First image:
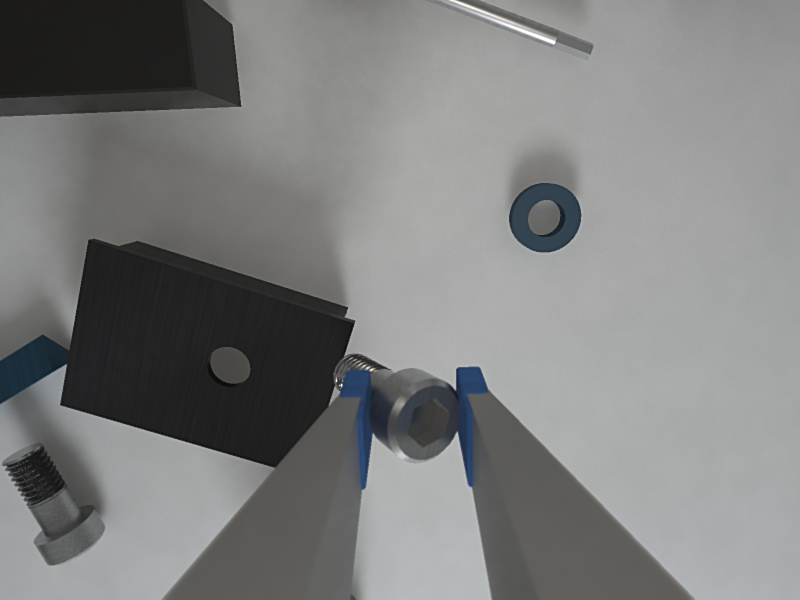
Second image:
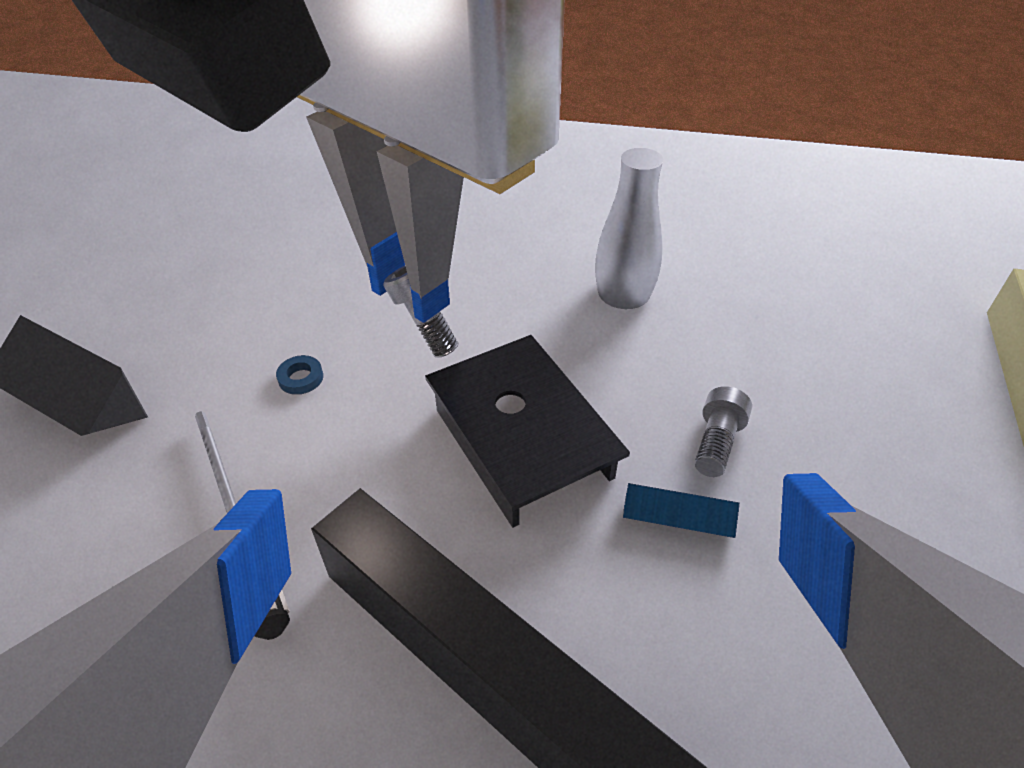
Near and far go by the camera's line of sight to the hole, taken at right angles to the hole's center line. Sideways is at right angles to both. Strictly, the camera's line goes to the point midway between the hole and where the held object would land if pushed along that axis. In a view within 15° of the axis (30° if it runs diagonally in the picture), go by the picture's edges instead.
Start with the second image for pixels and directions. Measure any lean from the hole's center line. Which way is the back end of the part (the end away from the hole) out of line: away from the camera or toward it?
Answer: Away from the camera

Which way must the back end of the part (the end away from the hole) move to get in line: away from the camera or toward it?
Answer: Toward it

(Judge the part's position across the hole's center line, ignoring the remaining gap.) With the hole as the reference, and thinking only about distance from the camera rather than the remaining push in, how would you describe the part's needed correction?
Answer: Closer to the camera

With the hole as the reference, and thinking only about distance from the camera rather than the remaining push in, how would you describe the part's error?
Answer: Further from the camera than the target

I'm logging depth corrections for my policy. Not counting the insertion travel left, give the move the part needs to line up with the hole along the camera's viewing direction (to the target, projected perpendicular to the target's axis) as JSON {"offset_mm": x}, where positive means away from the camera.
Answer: {"offset_mm": -25.7}

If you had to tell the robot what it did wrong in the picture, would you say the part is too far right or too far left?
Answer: I'd say it's too far left.

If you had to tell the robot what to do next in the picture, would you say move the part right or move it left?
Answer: I'd say move it right.

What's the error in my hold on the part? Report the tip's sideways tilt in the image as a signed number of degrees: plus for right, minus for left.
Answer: 23°

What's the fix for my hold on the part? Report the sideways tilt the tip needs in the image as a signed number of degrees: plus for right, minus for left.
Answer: -23°
